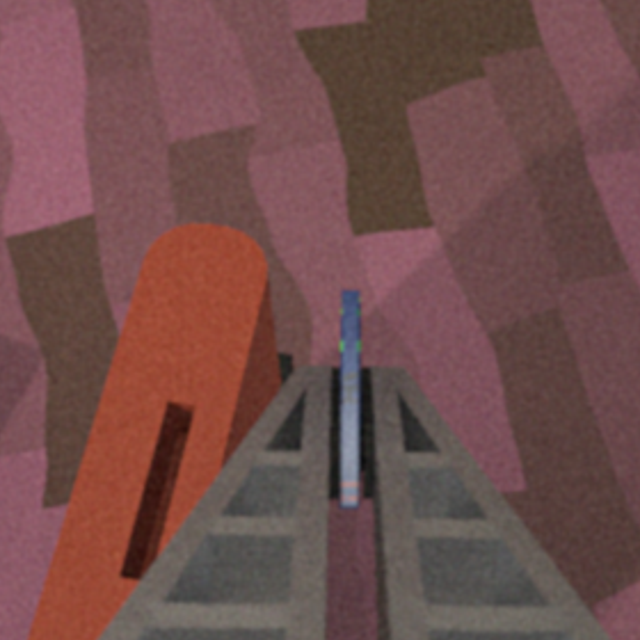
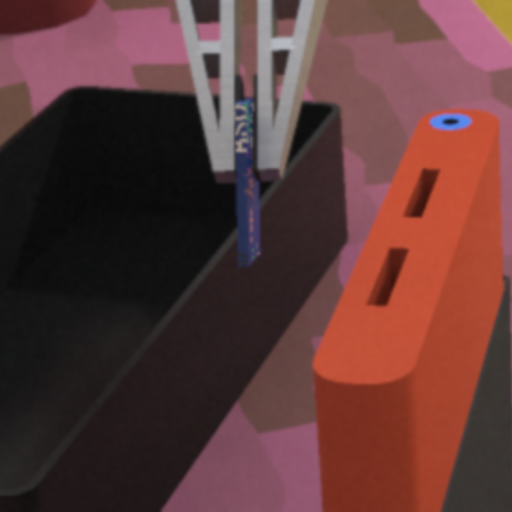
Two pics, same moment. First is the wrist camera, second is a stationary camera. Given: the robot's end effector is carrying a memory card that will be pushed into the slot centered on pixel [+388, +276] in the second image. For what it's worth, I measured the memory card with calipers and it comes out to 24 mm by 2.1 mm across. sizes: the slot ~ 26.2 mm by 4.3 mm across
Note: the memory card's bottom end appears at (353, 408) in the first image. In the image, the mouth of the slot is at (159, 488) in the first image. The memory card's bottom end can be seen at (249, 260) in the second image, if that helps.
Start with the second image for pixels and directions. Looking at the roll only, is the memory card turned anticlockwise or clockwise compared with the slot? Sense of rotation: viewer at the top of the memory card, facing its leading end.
anticlockwise
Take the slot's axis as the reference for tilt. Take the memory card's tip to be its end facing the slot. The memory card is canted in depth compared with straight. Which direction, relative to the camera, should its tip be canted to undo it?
Away from the camera
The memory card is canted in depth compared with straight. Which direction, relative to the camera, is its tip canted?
Toward the camera
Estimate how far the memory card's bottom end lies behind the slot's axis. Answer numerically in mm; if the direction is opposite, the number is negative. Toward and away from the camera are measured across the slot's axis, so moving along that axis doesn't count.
-6.6
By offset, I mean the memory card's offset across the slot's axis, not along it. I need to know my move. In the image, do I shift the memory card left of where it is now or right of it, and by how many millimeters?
Right of it, 27.9 mm
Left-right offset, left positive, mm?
27.9 mm
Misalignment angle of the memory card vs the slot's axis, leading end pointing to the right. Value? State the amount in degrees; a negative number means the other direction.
-3
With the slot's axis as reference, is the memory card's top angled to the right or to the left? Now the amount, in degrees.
right, 3 degrees
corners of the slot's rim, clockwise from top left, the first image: (167, 400), (196, 405), (149, 582), (119, 576)
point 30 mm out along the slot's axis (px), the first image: (122, 407)
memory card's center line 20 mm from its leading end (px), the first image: (351, 402)
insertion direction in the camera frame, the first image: [-0.02, 0.47, 0.88]
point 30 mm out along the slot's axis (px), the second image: (381, 141)
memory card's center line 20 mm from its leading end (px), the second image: (247, 160)
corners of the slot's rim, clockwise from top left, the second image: (389, 247), (409, 248), (386, 306), (365, 305)
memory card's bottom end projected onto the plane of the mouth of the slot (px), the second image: (252, 299)
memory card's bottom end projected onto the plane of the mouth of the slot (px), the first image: (352, 431)
